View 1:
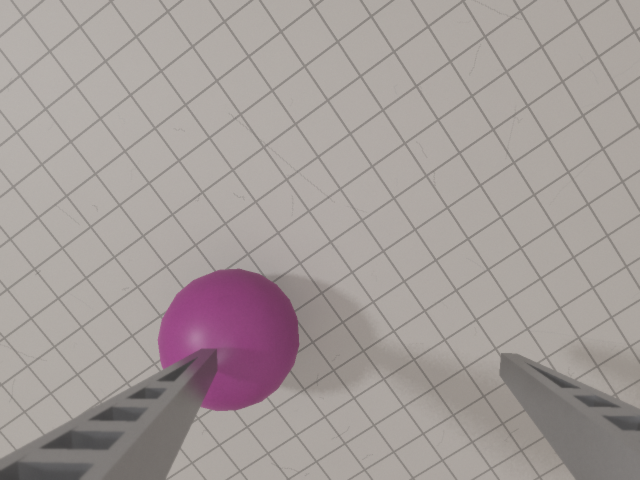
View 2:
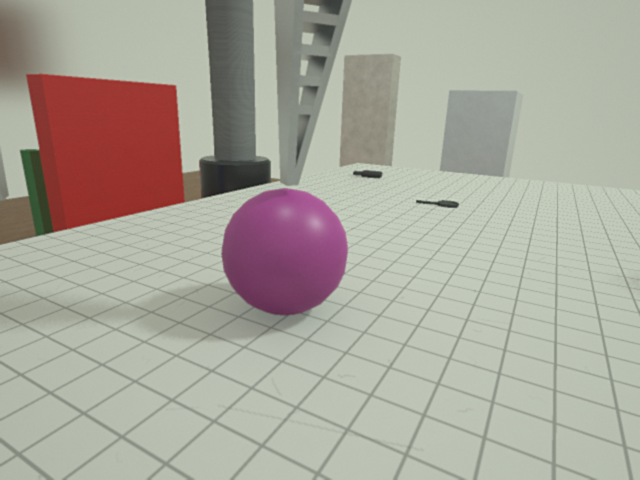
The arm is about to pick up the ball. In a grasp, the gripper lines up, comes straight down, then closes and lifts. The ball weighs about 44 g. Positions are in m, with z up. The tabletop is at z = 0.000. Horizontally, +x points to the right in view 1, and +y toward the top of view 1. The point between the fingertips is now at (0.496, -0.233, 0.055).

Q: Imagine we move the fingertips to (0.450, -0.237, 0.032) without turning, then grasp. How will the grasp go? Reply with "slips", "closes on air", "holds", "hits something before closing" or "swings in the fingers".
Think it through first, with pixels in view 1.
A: Open fingertips: (110, 342) and (345, 346)
Their height above the table: 0.032 m
Way in: clear.
The fingers overlap it by 0.020 m from their tips.
Width at the pads: 0.050 m
Once gripped, the pads press on it about 10° from head-on.
Weight: about 44 g
Center of mass: (231, 337), 0.000 m horizontally from the middle of where it's gripped
The pads can hold that.
Answer: holds
